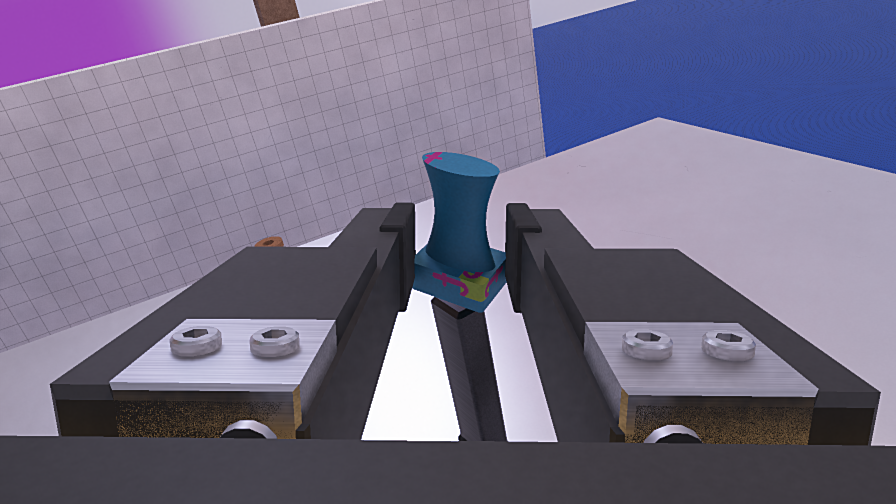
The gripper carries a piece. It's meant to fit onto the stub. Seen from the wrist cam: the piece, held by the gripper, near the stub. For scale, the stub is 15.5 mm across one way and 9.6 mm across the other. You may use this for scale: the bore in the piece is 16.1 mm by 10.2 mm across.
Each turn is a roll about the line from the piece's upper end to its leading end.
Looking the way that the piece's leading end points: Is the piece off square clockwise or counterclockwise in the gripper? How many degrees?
28° clockwise

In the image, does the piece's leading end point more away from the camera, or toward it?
Away

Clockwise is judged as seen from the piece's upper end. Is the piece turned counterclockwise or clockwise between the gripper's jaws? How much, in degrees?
28° clockwise

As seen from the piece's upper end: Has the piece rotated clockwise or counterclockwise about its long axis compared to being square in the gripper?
Clockwise

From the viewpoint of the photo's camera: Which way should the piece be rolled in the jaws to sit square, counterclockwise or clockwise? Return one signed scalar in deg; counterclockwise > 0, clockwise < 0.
28
